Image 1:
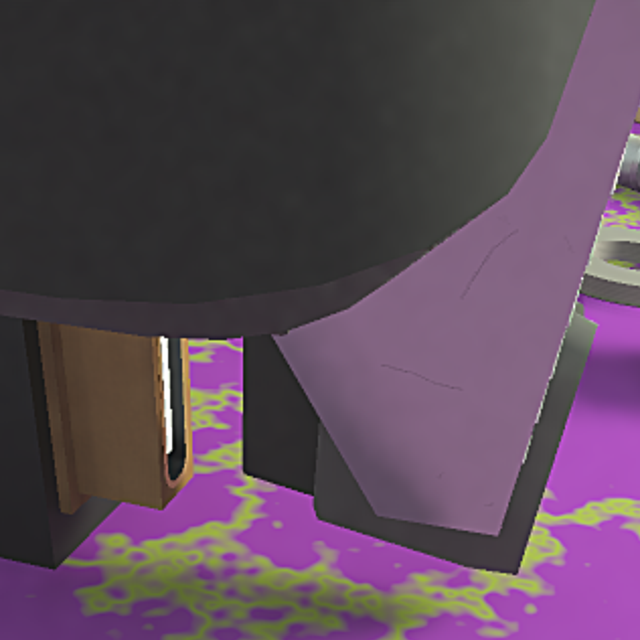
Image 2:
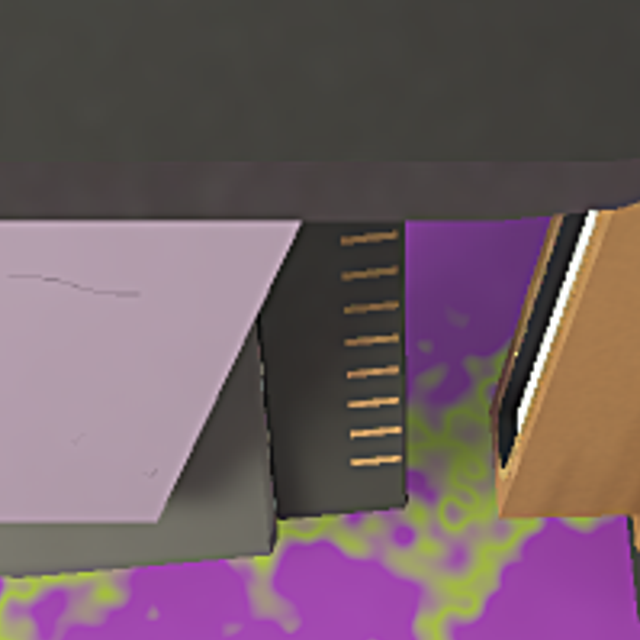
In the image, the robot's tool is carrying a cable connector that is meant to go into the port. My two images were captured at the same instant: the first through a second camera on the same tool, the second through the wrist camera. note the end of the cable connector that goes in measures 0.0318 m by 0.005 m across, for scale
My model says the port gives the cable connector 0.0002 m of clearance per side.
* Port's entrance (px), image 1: (171, 348)
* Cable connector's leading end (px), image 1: (250, 365)
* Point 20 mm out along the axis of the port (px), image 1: (340, 382)
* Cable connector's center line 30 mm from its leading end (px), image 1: (504, 446)
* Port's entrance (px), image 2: (542, 324)
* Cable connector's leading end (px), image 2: (403, 328)
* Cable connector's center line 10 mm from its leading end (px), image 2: (257, 344)
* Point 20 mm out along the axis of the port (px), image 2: (248, 333)
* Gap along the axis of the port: 9 mm
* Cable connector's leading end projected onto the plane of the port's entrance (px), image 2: (542, 323)
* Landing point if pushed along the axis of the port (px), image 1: (171, 349)
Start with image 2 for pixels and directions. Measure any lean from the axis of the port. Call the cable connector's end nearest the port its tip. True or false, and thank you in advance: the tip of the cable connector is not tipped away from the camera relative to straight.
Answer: True
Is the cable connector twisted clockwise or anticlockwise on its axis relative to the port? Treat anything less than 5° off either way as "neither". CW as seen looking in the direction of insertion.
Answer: Anticlockwise
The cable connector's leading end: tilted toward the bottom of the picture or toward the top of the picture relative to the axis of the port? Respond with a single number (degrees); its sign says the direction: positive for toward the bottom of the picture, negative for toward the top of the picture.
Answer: -5
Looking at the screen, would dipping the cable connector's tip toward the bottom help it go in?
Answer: Yes
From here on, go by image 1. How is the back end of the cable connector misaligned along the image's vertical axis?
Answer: Tilted down
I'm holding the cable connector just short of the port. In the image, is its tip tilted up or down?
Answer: Up
